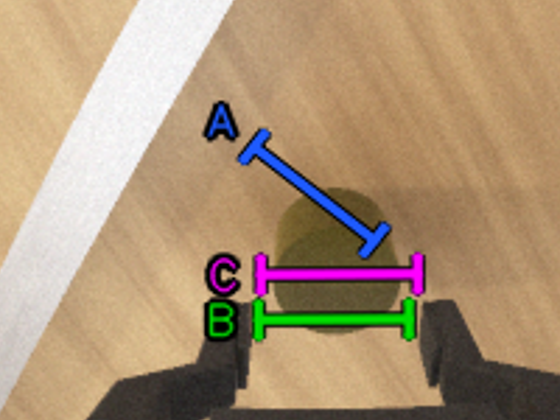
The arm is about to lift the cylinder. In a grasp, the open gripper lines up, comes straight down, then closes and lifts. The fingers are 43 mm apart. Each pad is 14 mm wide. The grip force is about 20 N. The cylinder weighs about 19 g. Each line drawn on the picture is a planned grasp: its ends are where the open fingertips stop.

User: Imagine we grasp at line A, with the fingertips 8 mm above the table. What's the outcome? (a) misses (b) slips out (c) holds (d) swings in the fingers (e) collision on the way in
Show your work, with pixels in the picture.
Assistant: Open fingertips: (254, 146) and (374, 240)
Way in: a finger hits the cylinder at (368, 287).
Answer: e
